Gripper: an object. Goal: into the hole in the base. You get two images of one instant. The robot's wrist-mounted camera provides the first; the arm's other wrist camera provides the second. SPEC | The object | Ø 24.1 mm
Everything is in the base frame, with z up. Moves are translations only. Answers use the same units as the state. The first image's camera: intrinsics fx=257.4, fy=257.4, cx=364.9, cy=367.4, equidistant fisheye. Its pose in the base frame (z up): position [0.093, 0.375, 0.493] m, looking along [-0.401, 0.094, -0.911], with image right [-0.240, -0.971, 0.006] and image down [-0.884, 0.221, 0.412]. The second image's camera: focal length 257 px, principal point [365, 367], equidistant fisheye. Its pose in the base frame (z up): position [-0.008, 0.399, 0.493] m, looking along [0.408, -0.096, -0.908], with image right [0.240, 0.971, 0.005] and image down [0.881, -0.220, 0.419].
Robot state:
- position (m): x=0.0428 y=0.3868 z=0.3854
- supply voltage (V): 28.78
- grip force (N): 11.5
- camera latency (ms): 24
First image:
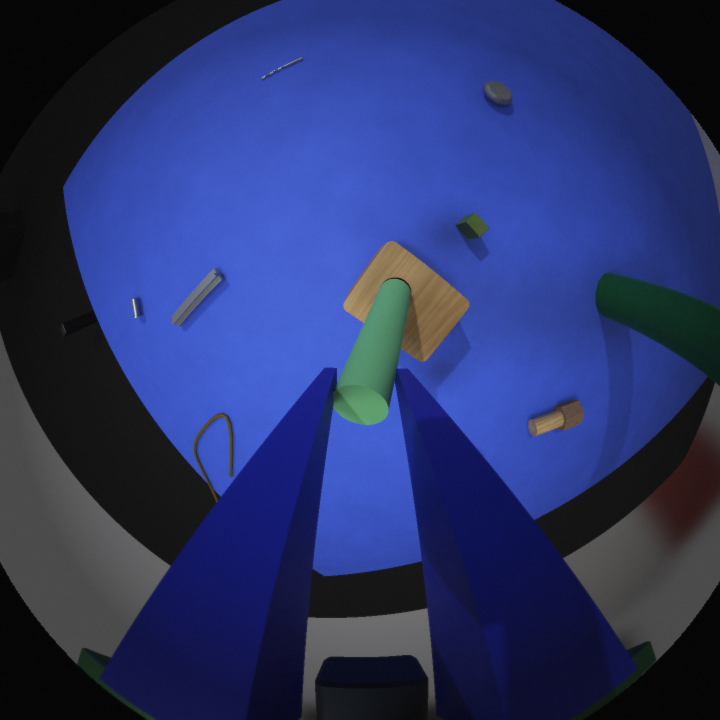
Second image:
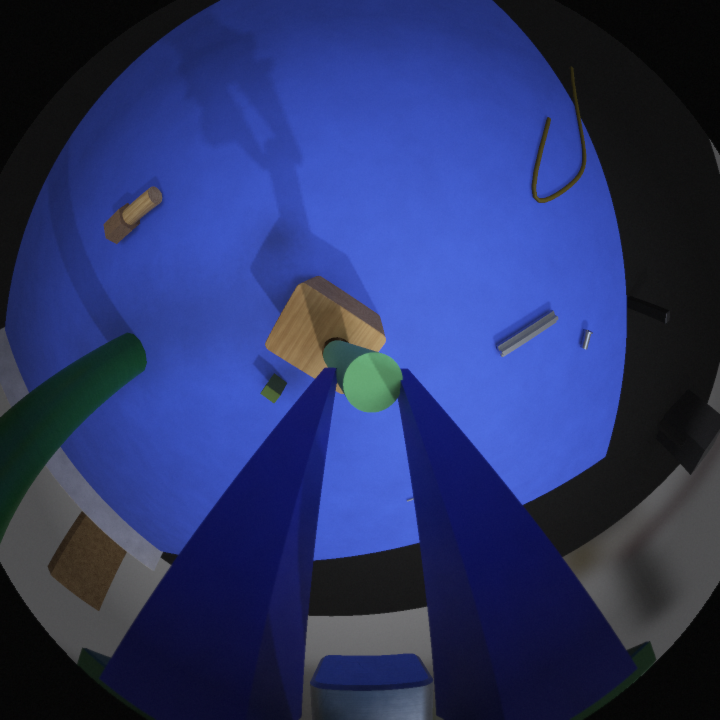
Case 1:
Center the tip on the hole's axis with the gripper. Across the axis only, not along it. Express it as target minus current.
x=-0.0009 y=-0.0008 z=0.0000

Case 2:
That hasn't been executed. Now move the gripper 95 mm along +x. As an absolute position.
x=0.1378 y=0.3868 z=0.3854
